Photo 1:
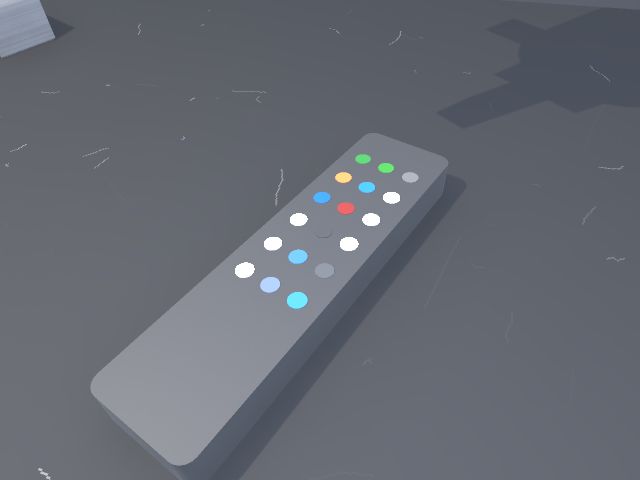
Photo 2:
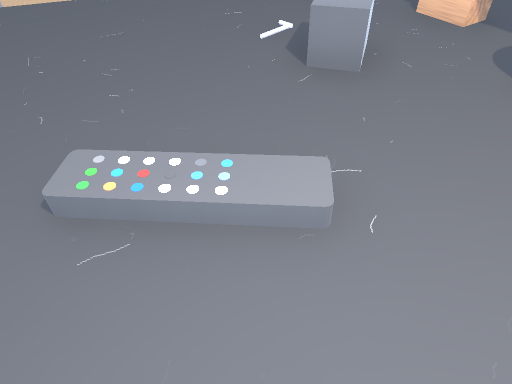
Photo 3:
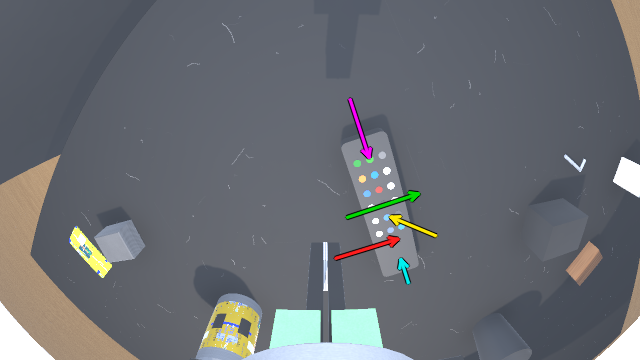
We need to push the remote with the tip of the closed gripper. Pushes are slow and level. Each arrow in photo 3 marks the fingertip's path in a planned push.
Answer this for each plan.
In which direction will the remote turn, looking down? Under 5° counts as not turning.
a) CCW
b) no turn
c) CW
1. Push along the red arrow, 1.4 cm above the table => a
